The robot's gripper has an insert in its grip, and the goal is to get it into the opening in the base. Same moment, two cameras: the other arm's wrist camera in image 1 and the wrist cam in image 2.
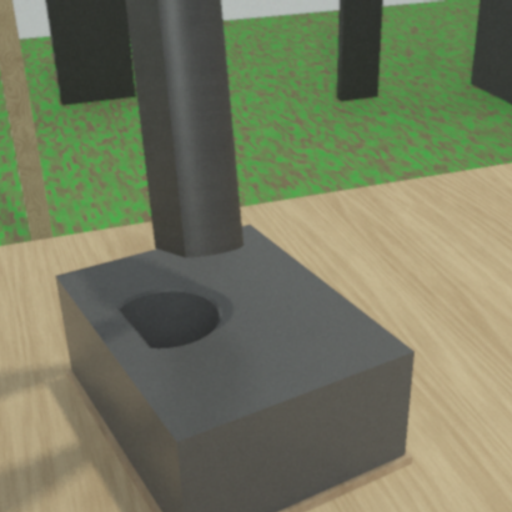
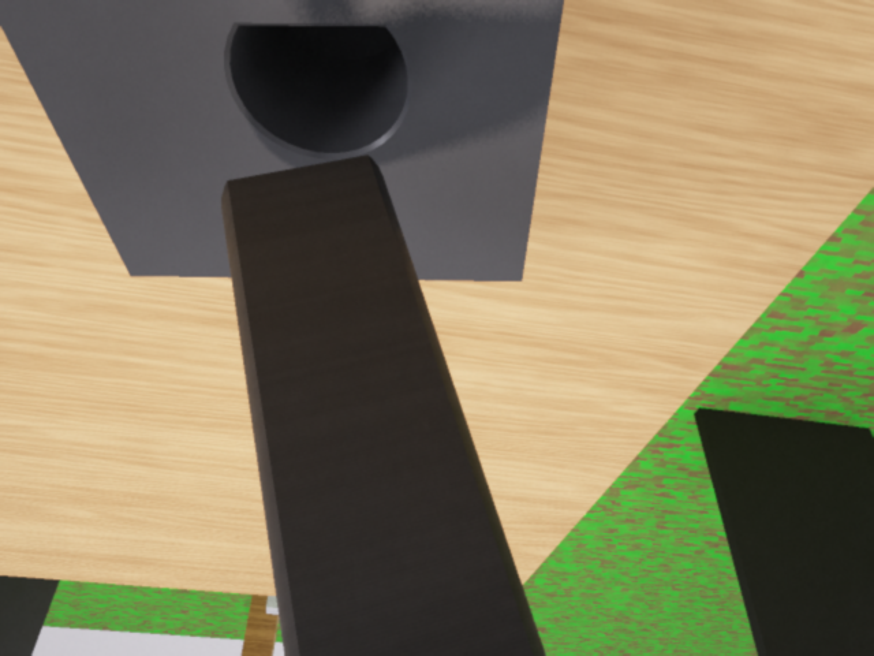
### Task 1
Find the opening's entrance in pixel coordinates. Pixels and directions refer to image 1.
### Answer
[165, 316]

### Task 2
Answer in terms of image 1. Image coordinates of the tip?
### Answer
[195, 248]

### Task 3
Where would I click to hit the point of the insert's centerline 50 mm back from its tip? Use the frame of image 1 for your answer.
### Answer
[179, 101]

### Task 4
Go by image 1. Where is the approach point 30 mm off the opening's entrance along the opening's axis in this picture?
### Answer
[158, 242]

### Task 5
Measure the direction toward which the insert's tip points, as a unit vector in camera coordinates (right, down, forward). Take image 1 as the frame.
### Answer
[0.08, 0.97, 0.24]

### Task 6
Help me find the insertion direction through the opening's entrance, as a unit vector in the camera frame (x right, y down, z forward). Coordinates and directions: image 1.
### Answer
[0.01, 0.86, 0.52]

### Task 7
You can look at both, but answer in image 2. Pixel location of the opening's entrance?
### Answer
[319, 82]

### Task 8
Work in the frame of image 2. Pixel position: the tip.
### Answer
[306, 202]

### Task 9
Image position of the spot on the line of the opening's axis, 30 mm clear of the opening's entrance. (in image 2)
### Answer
[298, 168]

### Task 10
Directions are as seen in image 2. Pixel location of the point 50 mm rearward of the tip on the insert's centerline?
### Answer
[356, 411]

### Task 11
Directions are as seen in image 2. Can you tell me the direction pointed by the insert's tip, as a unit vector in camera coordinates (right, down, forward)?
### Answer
[-0.27, -0.80, 0.54]

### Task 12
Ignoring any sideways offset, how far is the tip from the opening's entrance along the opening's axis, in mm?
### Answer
24 mm

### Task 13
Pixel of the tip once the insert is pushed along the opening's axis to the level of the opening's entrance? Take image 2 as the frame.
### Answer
[321, 133]

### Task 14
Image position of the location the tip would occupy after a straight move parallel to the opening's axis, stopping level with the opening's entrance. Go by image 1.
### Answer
[199, 308]

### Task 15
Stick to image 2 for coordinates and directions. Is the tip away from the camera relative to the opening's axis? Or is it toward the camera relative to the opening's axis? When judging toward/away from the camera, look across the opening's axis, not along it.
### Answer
Away

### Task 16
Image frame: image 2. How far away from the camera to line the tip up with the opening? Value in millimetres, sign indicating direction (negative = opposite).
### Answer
-13

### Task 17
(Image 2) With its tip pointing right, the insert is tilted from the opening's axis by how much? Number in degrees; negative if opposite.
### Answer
-18

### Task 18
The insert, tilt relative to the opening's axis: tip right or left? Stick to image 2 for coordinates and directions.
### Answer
Left

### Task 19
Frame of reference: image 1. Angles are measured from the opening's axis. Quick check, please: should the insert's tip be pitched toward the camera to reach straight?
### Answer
No

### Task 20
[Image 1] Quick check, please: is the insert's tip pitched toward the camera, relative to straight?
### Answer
Yes

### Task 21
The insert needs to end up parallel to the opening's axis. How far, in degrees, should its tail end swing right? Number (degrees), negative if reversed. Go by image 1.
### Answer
+2

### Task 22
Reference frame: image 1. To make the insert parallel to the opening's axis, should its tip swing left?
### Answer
Yes
